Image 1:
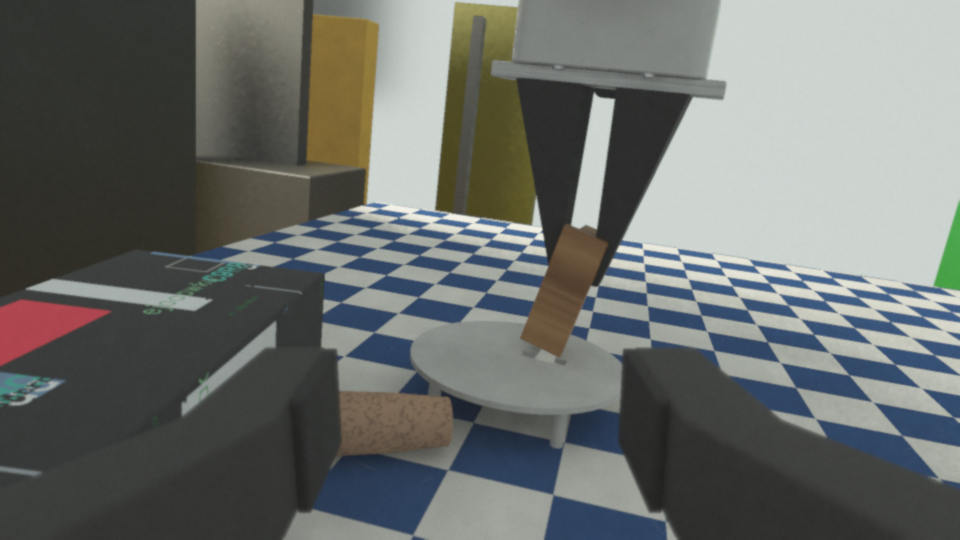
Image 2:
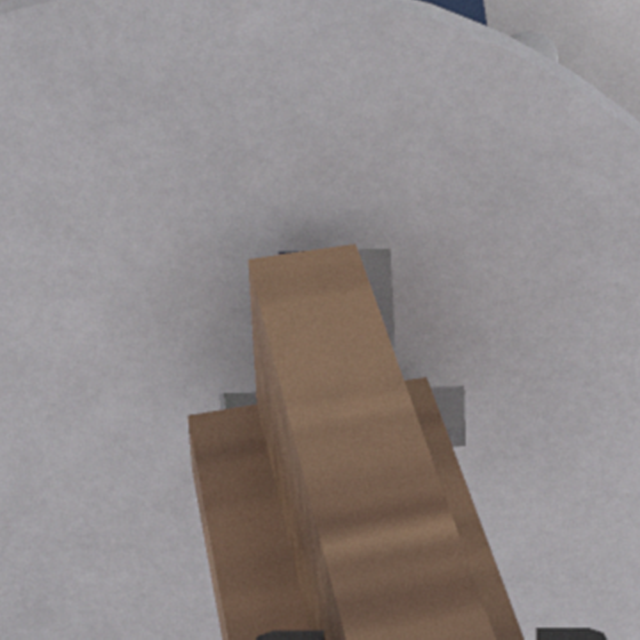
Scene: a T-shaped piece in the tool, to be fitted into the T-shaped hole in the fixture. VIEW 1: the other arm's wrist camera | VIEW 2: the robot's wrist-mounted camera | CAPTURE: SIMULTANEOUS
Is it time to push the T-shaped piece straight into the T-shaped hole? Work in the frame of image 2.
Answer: Not yet. Swing the T-shaped piece's rear end 13° left, pivoting on its tip. Move the T-shaped piece 2.5 mm right and 2.8 mm to the far side. Then guide it straight in.

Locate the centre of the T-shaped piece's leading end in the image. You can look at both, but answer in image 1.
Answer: (545,341)

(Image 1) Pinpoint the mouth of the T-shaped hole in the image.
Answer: (547,353)

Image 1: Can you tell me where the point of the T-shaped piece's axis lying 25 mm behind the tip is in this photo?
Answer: (565,291)

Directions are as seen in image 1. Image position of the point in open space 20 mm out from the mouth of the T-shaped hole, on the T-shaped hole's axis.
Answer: (553,309)

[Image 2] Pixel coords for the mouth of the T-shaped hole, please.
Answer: (339,353)

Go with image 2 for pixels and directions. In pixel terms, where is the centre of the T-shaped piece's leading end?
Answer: (306,353)

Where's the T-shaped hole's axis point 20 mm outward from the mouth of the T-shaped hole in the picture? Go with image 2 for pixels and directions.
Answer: (328,534)

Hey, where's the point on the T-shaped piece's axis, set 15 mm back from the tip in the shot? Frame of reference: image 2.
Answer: (344,485)

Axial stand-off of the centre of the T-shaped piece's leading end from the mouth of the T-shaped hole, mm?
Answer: 3.9 mm

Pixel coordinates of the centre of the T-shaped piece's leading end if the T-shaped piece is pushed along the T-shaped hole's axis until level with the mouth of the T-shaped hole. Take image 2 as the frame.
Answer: (309,322)

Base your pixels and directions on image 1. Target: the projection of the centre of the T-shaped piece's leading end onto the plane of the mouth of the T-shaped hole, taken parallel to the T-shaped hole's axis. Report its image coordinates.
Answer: (543,349)
